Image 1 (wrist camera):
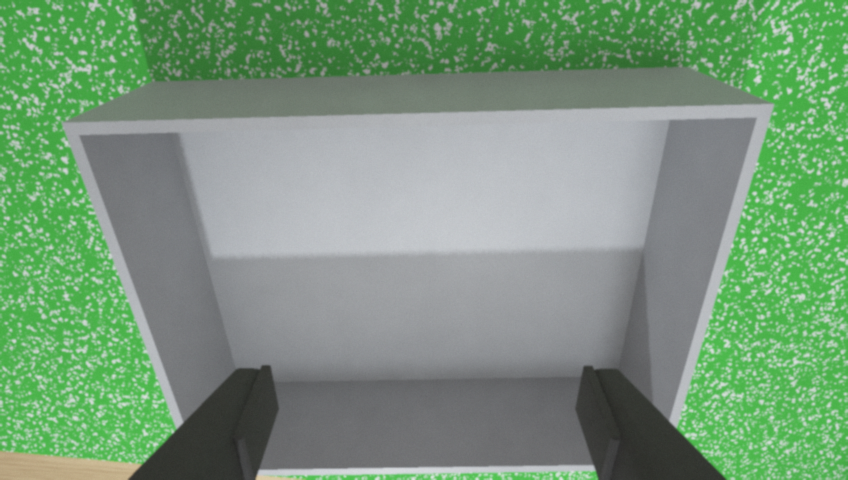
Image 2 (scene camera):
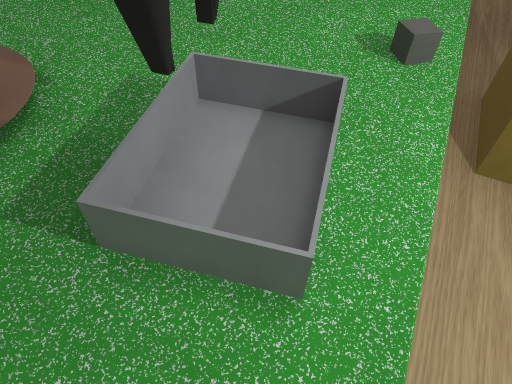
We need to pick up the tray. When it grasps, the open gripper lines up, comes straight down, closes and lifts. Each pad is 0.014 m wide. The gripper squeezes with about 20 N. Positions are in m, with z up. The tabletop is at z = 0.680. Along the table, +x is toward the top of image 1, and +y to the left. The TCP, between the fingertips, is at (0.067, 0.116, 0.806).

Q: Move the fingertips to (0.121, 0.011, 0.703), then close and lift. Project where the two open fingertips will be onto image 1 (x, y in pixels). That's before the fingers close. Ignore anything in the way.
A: (619, 64) and (818, 63)

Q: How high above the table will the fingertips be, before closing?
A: 0.023 m

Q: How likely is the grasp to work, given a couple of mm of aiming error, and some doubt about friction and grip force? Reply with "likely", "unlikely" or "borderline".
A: unlikely

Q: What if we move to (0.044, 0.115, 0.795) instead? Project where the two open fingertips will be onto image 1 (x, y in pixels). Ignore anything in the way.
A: (300, 415) and (558, 416)
